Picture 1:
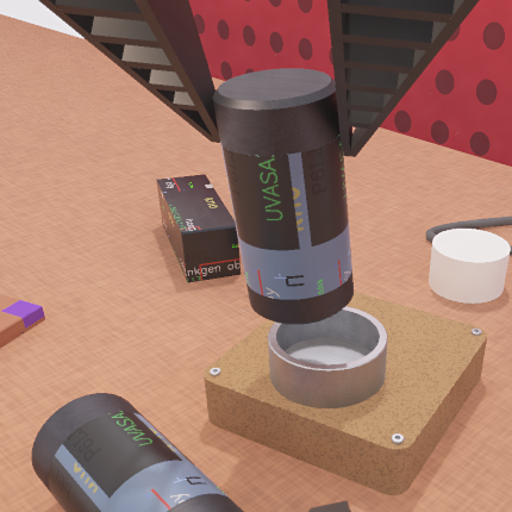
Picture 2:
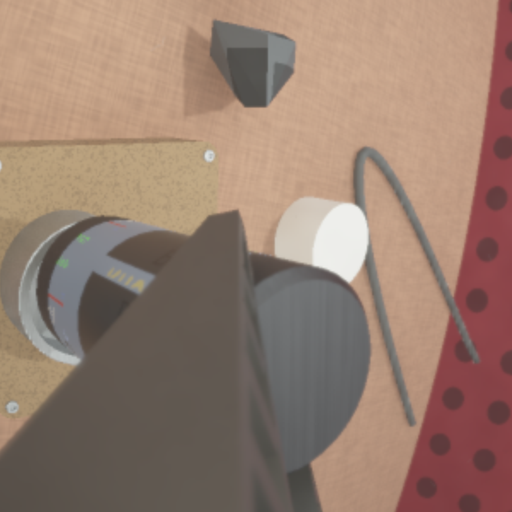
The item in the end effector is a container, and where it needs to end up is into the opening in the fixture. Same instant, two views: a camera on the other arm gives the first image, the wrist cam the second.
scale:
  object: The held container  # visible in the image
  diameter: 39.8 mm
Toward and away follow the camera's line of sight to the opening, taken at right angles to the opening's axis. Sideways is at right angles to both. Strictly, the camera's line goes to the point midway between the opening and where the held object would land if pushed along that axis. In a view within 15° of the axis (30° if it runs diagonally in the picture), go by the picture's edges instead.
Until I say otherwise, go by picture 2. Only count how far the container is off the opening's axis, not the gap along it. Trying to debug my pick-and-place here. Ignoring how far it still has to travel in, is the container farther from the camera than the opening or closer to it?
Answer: Closer
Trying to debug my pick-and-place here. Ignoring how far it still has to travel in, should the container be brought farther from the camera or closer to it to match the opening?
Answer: Farther
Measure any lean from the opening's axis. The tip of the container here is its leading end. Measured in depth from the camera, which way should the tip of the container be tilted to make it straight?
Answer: Toward the camera
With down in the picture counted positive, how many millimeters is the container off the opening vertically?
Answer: -4 mm
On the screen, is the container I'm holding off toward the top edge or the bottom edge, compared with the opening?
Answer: top
